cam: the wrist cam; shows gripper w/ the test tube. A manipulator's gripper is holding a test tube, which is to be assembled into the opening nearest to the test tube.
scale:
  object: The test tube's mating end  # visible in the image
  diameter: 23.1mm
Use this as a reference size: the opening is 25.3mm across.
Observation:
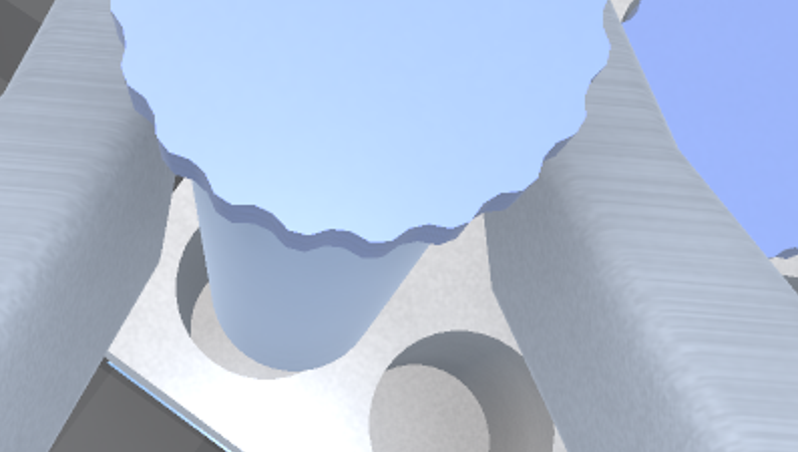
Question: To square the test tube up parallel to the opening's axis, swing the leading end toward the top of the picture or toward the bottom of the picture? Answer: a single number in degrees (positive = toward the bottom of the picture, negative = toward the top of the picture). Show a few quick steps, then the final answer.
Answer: Leading end at (294, 286)
50 mm back along its center line: (308, 225)
If it were straight, that would be at (309, 225)
The difference has a component of 0.1 px toward the top of the picture
At about 9.3 px/mm, that's 0.1 / 9.3 = 0.0 mm
Its back end leans asin(0.0 / 50) = 0° that way
So: 0

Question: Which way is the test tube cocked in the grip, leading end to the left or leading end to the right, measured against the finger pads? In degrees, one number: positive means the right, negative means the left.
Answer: 0

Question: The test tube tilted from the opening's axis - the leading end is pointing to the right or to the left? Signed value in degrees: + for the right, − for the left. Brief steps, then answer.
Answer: Leading end at (294, 286)
50 mm back along its center line: (308, 225)
If it were straight, that would be at (309, 225)
The difference has a component of 0.1 px to the left
At about 9.32 px/mm, that's 0.1 / 9.32 = 0.0 mm
Its back end leans asin(0.0 / 50) = 0° that way
So: 0

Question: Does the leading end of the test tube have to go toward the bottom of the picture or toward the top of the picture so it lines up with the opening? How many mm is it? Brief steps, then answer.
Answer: Leading end at (294, 286), opening at (267, 285)
Gap along the axis ≈ 0.2 mm
Pushed straight in, it lands at (294, 286)
Its miss has a component of 0.7 px toward the bottom of the picture
Scale that way ≈ 7.29 px/mm
Offset = 0.7 / 7.29 = 0.1 mm
So: 0.1 mm up

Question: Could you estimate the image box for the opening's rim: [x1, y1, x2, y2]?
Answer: [175, 195, 358, 379]

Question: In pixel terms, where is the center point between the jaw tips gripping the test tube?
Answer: (338, 55)

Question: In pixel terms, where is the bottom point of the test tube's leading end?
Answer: (294, 363)

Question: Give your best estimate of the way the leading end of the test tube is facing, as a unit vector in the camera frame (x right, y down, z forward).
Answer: [-0.05, 0.32, 0.95]
